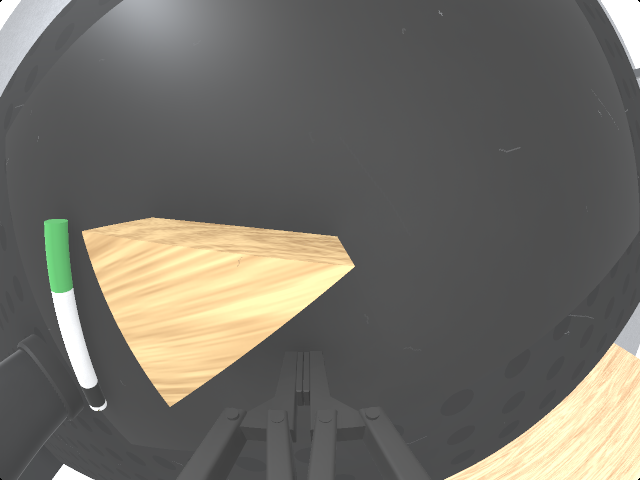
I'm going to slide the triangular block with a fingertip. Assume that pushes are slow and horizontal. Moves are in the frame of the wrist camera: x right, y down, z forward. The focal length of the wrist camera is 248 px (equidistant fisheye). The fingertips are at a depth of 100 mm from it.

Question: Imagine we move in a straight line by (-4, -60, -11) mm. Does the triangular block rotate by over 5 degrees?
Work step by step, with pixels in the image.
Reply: The push goes from (304, 359) to (289, 218).
In the image, it goes mostly up.
The center of mass is at (202, 290). Projected to the push's height, it's at (218, 275).
The push's line passes right of the center of mass.
Pushing up, right of the center of mass, turns it counterclockwise.
Answer: Yes
